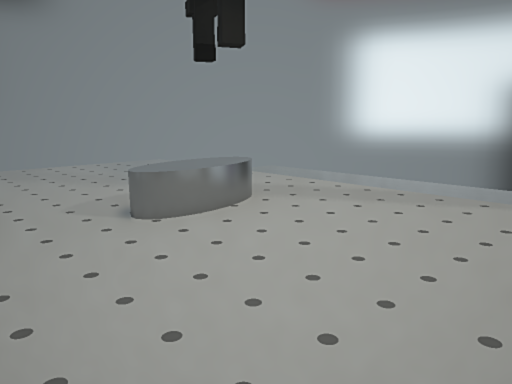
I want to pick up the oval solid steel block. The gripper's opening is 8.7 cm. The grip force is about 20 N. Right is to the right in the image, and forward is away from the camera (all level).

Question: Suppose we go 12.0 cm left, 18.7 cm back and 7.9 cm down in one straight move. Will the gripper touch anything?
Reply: No
